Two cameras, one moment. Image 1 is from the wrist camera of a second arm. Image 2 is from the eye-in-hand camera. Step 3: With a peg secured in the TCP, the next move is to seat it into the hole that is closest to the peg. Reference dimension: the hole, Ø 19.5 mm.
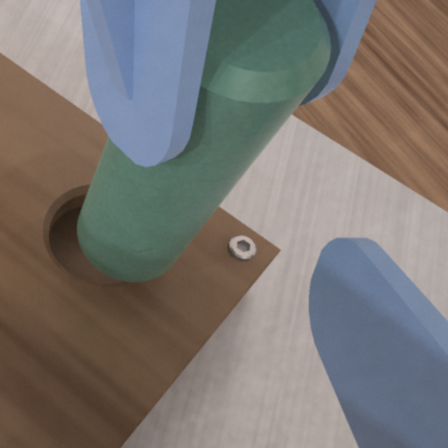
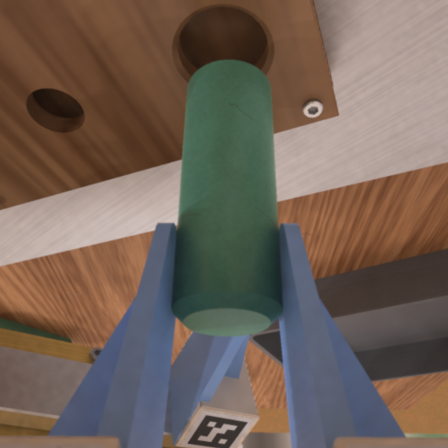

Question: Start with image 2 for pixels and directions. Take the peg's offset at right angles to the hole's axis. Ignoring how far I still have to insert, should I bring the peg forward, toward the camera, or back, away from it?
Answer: I should bring it forward.
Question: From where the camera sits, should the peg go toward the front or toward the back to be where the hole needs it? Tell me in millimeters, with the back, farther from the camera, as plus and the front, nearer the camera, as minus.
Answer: -4.7 mm
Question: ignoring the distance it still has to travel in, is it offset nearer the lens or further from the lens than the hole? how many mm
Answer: further from the lens, 4.7 mm
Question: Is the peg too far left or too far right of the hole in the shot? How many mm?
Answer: Right, 1.4 mm
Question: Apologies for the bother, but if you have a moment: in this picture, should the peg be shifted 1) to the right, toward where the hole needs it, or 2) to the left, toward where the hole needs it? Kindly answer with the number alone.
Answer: 2
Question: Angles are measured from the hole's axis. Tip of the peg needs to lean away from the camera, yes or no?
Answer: Yes
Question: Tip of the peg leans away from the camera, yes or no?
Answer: No
